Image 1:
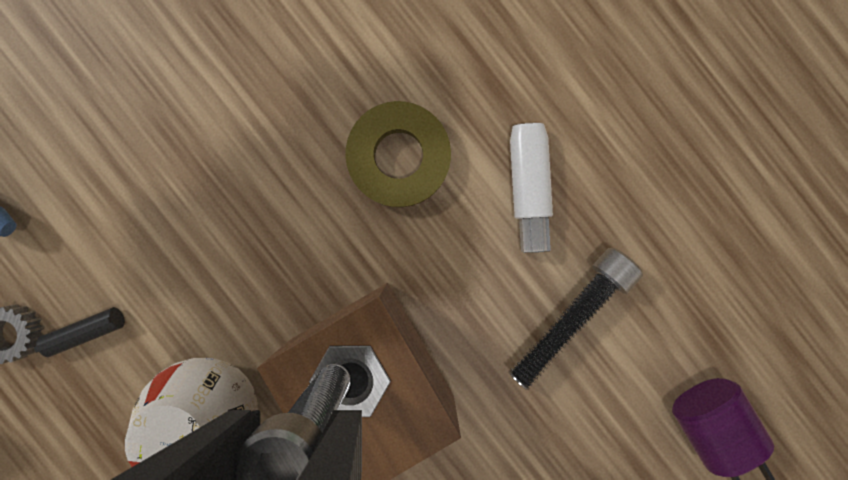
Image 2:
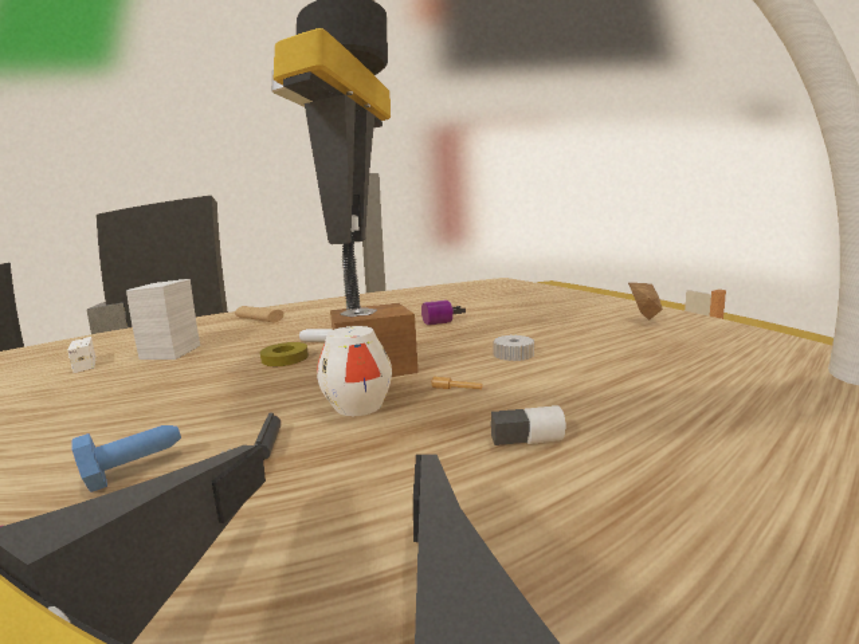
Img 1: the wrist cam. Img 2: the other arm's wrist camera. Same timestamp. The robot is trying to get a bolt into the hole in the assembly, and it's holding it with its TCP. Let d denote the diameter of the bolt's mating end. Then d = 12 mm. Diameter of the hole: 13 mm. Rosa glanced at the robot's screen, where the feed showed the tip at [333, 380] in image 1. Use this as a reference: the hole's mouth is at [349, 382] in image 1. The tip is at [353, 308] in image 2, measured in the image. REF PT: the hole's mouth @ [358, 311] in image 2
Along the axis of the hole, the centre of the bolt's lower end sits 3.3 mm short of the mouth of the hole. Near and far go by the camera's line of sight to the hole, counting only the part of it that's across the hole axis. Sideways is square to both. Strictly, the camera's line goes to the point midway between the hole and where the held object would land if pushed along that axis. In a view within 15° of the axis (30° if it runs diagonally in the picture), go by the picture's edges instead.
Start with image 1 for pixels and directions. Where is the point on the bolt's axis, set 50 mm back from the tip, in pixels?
[298, 436]
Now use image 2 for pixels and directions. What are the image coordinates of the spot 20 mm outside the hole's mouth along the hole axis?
[356, 286]
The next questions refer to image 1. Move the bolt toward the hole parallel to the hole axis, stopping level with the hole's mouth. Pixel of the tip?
[335, 377]
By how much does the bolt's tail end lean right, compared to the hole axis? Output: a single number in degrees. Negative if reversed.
-1
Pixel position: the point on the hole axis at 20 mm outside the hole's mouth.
[340, 401]
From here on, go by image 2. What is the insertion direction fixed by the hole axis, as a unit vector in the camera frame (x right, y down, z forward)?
[0.05, 0.97, 0.23]
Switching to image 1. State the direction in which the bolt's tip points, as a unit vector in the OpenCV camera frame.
[0.00, 0.01, 1.00]
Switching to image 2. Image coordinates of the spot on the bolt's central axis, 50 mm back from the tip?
[347, 243]
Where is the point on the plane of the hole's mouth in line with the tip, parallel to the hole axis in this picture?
[353, 312]
